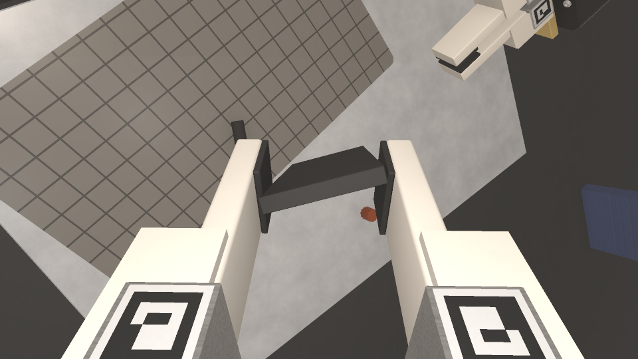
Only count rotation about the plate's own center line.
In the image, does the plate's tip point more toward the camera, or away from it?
away

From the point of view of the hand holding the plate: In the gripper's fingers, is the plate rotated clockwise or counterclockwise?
counterclockwise

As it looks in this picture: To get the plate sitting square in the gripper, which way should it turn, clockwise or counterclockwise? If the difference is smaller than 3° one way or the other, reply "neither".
clockwise
